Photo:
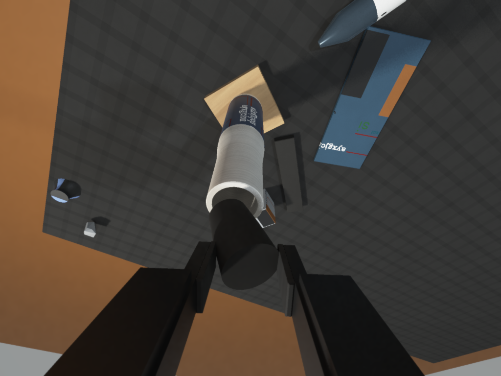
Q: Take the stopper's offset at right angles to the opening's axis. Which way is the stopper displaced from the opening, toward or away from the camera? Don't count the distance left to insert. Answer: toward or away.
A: away
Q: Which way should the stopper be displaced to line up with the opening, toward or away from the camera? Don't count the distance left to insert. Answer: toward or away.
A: toward
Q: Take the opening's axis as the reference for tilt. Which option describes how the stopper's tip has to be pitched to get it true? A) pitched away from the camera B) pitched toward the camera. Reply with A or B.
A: B
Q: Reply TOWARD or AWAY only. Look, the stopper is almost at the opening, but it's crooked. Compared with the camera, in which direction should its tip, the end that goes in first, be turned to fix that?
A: TOWARD
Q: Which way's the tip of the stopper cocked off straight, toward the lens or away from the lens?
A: Away
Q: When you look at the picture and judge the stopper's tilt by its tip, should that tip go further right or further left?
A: The tip should go further right.
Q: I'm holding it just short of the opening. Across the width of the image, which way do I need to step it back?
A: To the right.
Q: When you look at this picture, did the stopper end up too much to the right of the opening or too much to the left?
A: left
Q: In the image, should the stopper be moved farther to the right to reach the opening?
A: Yes
